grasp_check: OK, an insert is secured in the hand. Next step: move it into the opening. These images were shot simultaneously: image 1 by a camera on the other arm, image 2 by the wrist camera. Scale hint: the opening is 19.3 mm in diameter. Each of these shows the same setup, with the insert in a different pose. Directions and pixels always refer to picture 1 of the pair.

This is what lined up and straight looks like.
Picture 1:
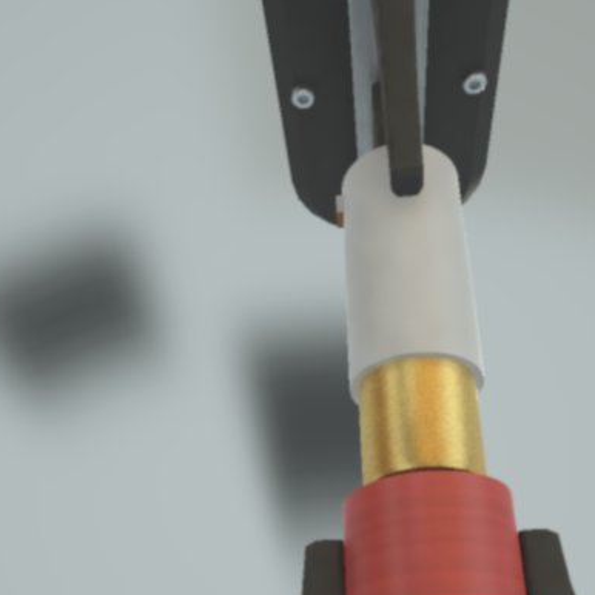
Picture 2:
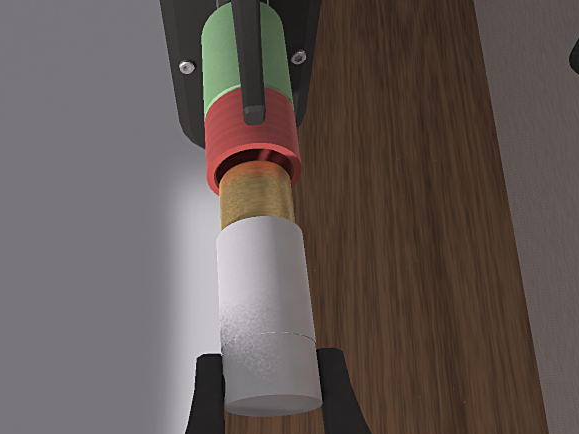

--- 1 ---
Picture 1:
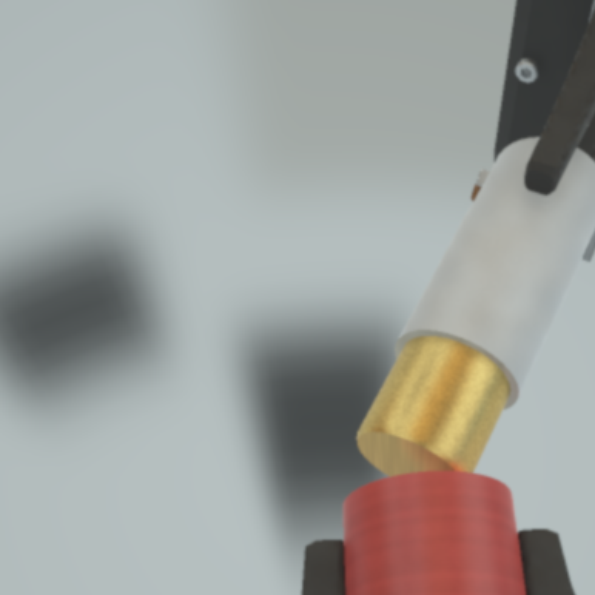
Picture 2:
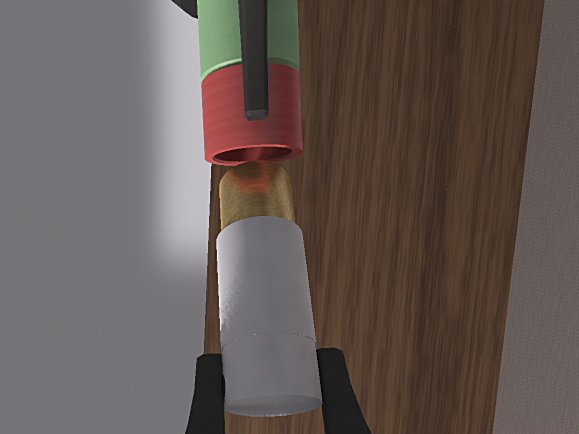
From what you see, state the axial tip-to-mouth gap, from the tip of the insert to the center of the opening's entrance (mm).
6.2
